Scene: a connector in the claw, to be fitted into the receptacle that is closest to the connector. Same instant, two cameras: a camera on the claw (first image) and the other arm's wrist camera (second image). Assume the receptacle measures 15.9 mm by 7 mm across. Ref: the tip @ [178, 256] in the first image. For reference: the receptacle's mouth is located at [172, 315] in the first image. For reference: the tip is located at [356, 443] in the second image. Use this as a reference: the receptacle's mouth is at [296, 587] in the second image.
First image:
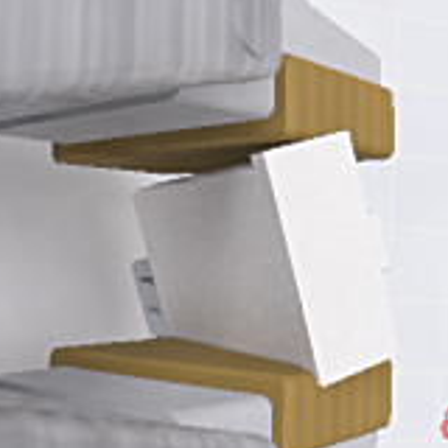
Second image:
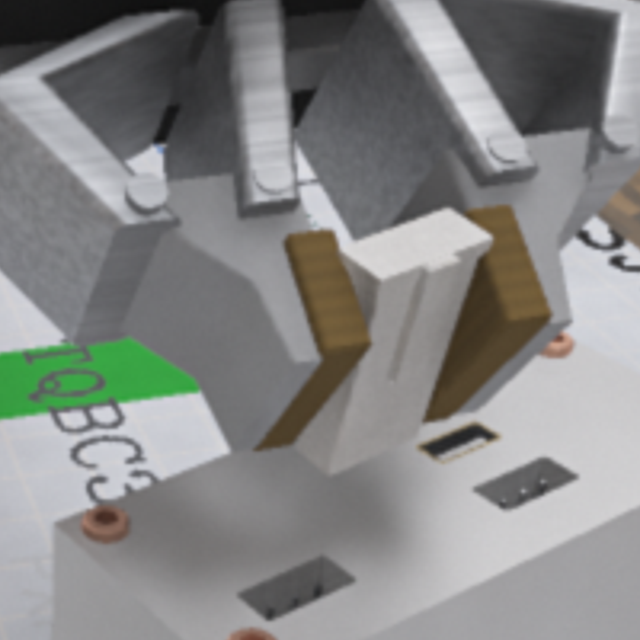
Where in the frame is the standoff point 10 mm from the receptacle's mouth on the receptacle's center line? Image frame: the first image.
[194, 322]
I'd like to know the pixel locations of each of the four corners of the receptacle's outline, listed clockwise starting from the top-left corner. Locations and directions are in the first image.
[129, 262], [182, 246], [214, 366], [163, 383]
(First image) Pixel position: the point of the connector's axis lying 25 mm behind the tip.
[303, 257]
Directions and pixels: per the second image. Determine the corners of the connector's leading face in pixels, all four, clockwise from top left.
[293, 448], [383, 410], [418, 438], [327, 478]
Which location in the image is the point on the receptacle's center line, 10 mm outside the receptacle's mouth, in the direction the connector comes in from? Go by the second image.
[306, 528]
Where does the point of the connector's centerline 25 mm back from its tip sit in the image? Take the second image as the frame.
[405, 277]
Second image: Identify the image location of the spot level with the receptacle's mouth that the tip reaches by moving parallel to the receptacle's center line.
[334, 558]
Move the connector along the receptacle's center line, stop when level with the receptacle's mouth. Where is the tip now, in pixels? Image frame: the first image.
[139, 253]
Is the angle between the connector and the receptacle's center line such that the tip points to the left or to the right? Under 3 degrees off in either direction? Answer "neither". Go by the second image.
left
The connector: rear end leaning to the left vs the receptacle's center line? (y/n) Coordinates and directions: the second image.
no
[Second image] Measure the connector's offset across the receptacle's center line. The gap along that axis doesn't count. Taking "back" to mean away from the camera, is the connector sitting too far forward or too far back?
too far back
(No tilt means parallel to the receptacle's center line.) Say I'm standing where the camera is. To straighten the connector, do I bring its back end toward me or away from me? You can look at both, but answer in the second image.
Away
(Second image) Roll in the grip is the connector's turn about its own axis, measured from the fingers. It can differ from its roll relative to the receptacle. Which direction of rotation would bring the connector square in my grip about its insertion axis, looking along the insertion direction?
Clockwise
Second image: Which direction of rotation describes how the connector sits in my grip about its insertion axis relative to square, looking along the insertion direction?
Counterclockwise
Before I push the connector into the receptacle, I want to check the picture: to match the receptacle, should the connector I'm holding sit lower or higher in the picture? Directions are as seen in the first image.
lower
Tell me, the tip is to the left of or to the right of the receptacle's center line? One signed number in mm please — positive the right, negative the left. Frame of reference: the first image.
-4.2
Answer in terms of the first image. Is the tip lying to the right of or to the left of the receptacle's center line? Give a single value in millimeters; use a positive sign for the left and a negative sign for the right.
4.2
